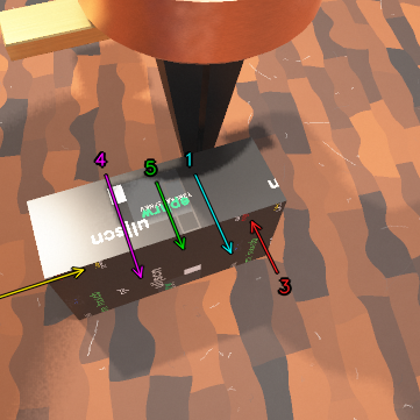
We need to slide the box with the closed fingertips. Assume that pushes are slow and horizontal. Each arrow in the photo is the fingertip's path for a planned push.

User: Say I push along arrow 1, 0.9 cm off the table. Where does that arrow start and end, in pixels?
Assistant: From [195, 174] to [230, 252]

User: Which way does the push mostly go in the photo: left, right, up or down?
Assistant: down

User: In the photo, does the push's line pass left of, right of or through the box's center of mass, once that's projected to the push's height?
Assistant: Right of it

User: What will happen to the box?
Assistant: It slides, and turns clockwise by about 35° (seen from above).
